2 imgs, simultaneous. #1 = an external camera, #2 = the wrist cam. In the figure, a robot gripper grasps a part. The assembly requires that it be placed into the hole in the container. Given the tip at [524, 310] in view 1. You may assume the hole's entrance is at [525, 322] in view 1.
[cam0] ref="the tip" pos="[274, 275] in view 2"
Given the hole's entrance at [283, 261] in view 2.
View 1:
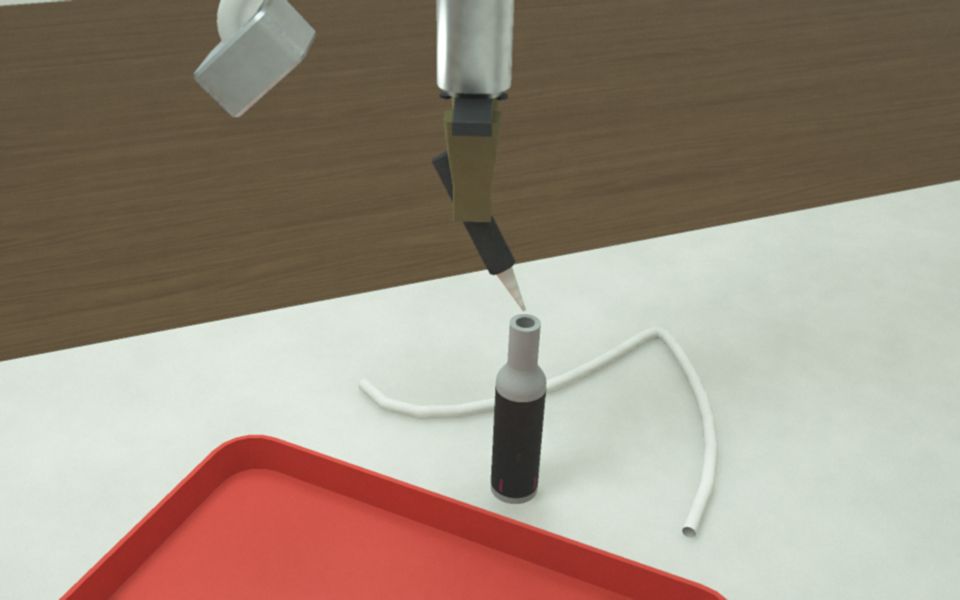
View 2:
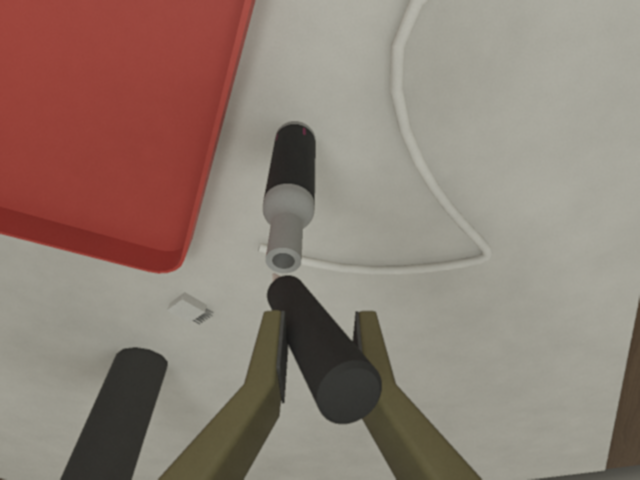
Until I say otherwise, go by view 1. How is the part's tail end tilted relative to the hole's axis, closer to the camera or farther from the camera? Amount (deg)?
Farther, 18°
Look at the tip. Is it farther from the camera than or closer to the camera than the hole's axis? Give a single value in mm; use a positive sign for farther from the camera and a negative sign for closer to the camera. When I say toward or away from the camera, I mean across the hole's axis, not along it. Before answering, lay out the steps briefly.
View 1: tip at [524, 310], hole at [525, 322]
View 2: tip at [274, 275], hole at [283, 261]
Let g be the gap along the axis, d the offset away from view 1's camera, and s the offset to the right in view 1
s ≈ -0.6 mm
In view 1 it looks 5.1 mm out along the axis: 0.83 g + 0.56 d = 5.1
In view 2 it looks -2.9 mm across the axis (right is positive): 1.0 d + 0.08 s = -2.9
Solving: g = 8.1 mm, d = -2.9 mm
Answer: -2.9
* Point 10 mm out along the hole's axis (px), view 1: [526, 303]
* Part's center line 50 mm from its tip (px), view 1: [473, 209]
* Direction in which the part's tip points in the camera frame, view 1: [0.45, 0.87, 0.19]
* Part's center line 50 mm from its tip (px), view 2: [310, 331]
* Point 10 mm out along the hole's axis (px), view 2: [281, 280]
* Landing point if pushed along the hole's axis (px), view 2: [275, 259]
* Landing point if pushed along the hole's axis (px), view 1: [523, 326]
